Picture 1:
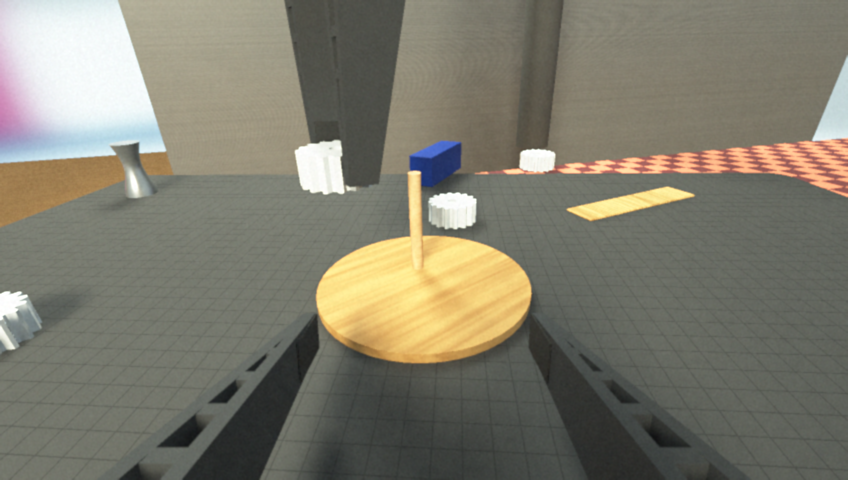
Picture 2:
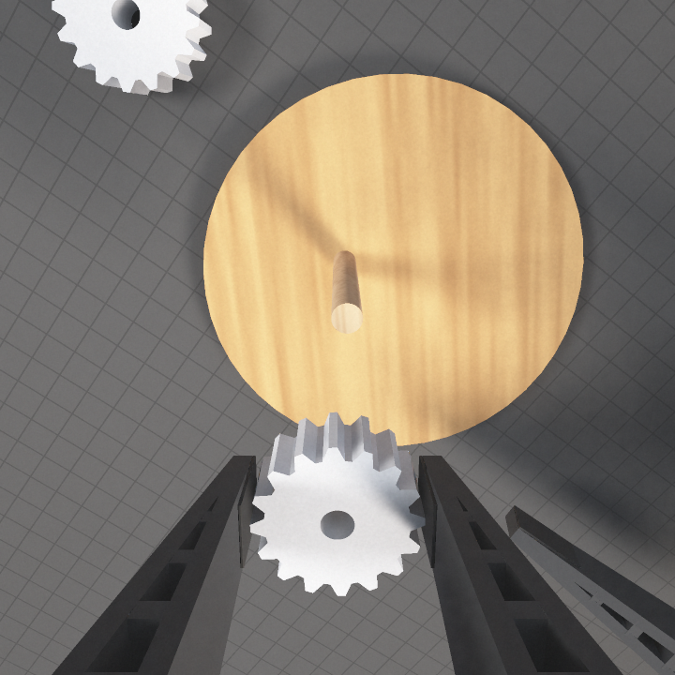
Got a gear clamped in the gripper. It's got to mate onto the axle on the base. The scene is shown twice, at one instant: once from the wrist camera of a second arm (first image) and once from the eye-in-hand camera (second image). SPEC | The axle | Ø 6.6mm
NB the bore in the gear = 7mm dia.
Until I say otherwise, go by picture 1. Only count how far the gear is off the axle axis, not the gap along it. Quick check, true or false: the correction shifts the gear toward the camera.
False
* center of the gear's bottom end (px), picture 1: (340, 181)
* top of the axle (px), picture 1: (414, 172)
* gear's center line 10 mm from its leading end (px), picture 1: (338, 159)
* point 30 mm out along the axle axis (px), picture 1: (411, 111)
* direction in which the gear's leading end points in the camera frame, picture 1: [0.03, 0.90, 0.44]
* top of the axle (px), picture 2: (347, 318)
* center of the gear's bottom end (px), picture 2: (337, 483)
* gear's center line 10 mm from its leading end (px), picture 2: (337, 509)
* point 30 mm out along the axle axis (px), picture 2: (349, 374)
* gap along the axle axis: 2.3 mm
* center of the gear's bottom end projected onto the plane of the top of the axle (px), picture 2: (337, 477)
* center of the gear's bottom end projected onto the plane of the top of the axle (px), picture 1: (341, 186)
